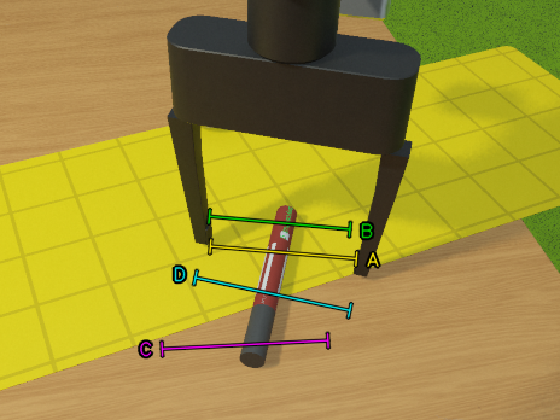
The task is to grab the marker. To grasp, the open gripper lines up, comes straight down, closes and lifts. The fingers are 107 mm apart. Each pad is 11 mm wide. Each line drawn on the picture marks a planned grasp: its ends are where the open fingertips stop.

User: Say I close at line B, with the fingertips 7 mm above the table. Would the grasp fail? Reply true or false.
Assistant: false
